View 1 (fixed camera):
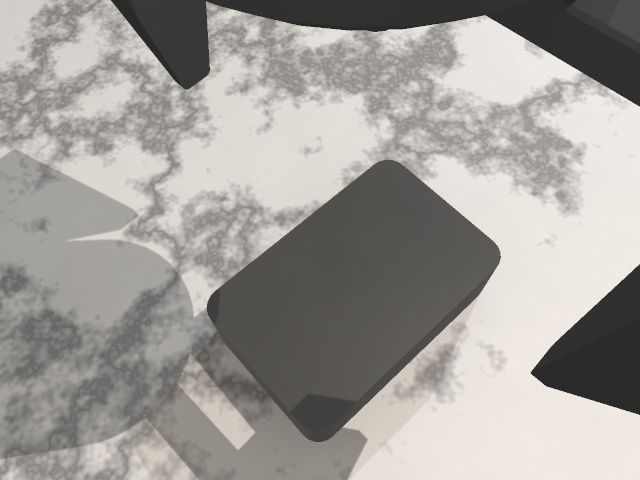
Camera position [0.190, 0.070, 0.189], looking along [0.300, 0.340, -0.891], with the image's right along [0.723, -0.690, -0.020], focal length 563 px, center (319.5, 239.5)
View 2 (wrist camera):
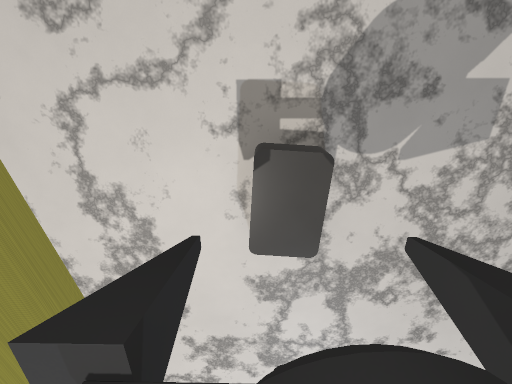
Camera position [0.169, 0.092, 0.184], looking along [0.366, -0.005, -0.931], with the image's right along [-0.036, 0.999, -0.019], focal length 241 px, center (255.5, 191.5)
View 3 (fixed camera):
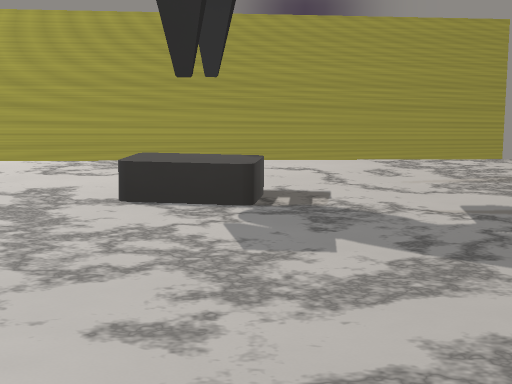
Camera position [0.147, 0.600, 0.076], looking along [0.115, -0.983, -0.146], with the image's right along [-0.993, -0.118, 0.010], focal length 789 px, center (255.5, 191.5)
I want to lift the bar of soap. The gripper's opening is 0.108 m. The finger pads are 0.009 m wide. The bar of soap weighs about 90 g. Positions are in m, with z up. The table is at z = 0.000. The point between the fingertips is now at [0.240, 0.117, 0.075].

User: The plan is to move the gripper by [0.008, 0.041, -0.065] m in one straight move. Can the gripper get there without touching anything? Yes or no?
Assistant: No

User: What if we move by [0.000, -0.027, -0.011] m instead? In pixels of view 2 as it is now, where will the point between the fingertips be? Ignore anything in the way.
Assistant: [252, 229]

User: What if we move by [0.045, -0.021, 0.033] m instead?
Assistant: [258, 361]

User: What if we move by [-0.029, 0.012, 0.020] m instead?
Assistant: [348, 208]

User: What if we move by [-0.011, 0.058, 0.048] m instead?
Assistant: [507, 302]

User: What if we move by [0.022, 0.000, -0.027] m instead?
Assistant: [293, 247]

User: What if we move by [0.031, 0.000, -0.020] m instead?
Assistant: [292, 264]

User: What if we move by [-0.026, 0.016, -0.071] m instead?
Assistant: [312, 161]
